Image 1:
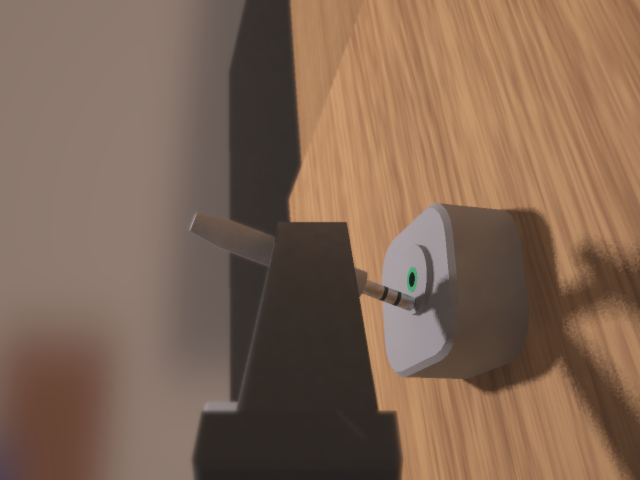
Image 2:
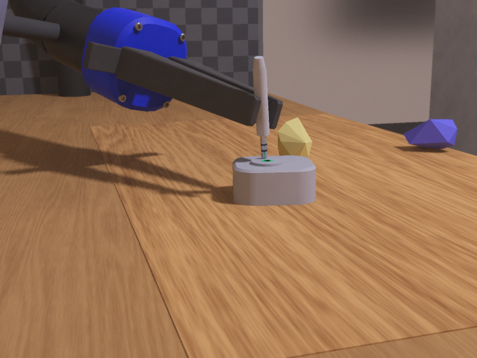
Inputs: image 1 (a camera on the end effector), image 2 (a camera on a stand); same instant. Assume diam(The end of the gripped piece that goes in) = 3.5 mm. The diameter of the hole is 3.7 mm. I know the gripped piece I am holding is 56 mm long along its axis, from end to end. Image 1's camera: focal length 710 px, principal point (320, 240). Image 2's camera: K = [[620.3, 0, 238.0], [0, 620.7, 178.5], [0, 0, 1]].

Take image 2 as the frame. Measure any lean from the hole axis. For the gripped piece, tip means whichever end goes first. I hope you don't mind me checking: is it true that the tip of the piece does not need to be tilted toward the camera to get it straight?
No

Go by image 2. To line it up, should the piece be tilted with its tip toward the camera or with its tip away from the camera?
Tilt it 16° with its tip toward the camera.

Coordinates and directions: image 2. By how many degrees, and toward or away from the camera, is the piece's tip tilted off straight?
16 degrees, away from the camera.

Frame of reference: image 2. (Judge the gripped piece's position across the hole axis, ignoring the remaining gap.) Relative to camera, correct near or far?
Near

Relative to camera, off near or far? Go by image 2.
Far

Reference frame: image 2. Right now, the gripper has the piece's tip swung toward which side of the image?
Right

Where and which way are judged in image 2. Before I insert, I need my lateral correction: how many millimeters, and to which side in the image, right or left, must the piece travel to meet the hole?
1.5 mm, right

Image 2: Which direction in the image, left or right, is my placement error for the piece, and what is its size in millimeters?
Left, 1.5 mm
